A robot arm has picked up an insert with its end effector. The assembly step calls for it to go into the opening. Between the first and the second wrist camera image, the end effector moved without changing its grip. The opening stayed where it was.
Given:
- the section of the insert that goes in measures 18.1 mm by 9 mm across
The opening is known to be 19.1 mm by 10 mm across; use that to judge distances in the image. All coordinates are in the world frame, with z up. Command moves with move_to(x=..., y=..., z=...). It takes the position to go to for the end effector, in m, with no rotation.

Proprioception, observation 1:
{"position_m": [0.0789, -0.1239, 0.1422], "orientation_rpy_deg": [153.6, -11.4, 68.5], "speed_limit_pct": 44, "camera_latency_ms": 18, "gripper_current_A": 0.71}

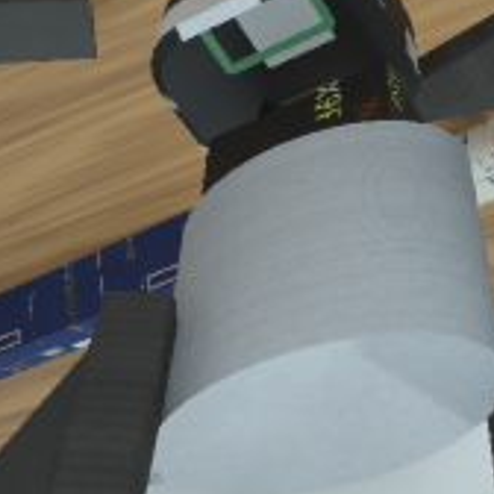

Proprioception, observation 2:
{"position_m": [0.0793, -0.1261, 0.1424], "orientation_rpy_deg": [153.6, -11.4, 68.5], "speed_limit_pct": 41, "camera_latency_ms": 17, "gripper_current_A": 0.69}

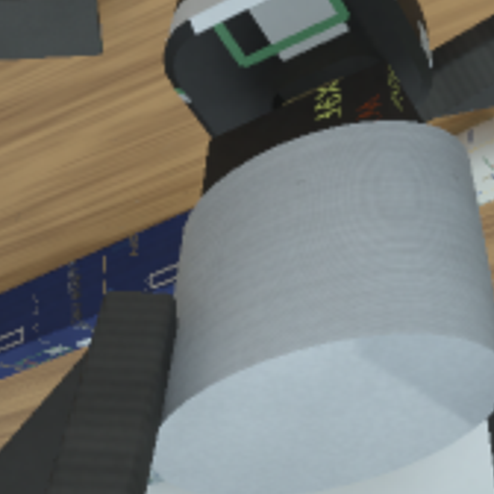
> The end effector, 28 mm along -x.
move_to(x=0.0513, y=-0.1261, z=0.1424)
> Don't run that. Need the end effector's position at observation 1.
[0.0789, -0.1239, 0.1422]
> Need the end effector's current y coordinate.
-0.1261
